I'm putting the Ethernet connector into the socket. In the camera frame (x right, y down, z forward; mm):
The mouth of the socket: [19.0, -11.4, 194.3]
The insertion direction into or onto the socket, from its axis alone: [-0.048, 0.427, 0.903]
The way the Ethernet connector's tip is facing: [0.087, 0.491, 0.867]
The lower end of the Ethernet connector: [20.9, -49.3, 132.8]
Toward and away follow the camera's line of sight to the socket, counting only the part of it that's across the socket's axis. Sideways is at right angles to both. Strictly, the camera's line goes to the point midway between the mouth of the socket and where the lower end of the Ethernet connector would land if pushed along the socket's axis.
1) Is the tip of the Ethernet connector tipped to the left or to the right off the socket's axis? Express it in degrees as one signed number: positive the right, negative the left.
+9
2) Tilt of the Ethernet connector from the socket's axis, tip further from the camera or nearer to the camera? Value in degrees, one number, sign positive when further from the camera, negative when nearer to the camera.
-2
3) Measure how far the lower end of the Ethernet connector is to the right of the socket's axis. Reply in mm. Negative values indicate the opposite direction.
-3.5
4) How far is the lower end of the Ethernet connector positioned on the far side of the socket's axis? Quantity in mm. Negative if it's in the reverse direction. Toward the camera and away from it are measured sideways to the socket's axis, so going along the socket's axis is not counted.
+7.3
